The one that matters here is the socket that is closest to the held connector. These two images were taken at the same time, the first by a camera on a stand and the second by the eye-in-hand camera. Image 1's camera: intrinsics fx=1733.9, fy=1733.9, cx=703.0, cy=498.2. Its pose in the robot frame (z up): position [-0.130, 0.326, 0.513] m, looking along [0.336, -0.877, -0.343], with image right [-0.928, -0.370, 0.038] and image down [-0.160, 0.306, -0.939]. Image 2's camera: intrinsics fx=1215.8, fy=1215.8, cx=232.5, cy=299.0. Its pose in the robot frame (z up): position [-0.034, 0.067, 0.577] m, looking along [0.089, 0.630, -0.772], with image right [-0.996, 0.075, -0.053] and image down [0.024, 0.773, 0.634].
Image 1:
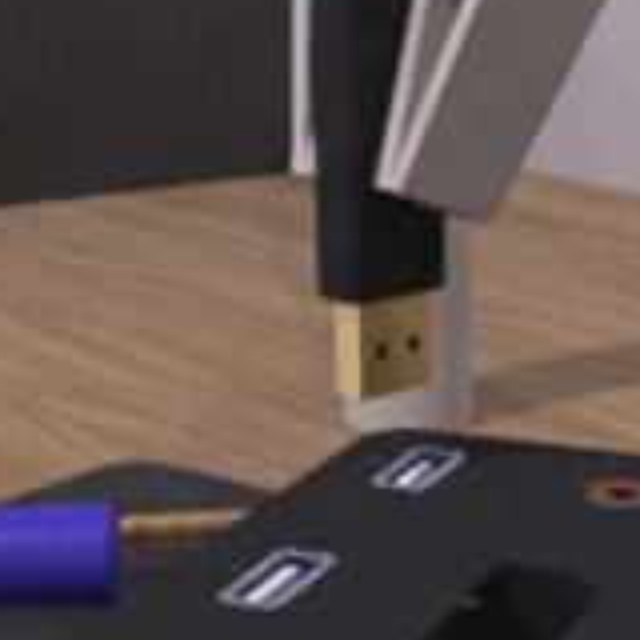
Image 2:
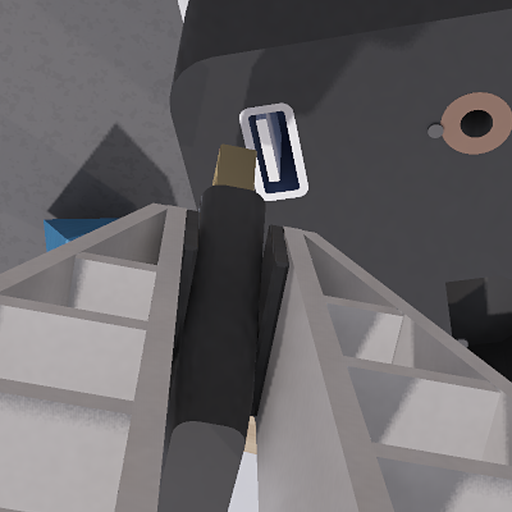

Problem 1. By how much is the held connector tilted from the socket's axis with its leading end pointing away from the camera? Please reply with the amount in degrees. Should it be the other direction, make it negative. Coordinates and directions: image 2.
1
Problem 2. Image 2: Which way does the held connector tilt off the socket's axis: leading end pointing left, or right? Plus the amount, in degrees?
0°
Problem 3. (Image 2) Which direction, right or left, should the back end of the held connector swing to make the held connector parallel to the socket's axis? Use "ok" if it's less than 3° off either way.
ok
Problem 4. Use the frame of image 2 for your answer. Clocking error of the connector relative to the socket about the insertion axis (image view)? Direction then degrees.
CW 22 deg
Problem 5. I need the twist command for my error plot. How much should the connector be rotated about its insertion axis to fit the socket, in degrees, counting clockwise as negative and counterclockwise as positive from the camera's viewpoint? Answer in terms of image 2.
22°
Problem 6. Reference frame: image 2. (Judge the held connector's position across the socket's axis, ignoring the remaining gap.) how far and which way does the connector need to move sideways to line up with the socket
5.3 mm right
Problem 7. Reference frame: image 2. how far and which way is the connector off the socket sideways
5.3 mm left
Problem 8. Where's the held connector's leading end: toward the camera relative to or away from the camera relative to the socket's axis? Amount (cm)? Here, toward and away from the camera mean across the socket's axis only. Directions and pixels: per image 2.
0.05 cm toward
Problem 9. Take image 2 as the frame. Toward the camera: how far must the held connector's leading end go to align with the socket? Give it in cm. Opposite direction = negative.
-0.05
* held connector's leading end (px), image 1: (385, 389)
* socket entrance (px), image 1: (419, 468)
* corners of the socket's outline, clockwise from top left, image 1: (380, 482), (420, 451), (456, 455), (417, 486)
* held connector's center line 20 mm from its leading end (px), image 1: (382, 226)
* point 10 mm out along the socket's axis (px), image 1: (417, 390)
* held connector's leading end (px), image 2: (230, 186)
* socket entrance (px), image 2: (274, 153)
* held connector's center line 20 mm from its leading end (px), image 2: (219, 285)
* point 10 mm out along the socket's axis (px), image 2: (272, 197)
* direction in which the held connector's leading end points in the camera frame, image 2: [0.06, -0.62, 0.78]
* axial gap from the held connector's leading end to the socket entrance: 0.91 cm
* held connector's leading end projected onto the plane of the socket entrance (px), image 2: (234, 147)
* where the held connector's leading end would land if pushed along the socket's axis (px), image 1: (387, 459)
